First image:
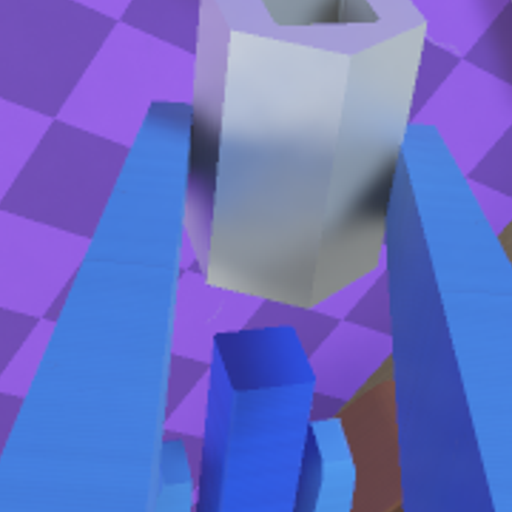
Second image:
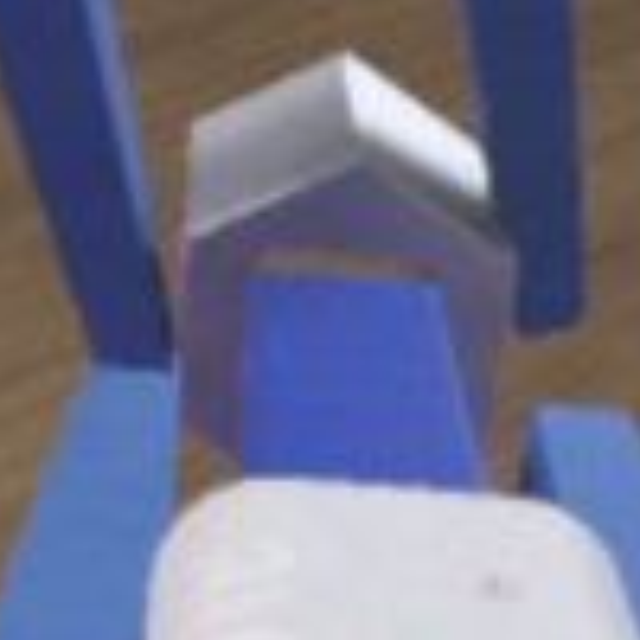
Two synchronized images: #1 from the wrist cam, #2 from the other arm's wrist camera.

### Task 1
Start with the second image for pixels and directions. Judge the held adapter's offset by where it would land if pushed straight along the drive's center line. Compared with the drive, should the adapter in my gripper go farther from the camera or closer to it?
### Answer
It should go closer to the camera.
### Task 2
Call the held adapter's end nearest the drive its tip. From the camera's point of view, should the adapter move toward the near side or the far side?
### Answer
Toward the near side.
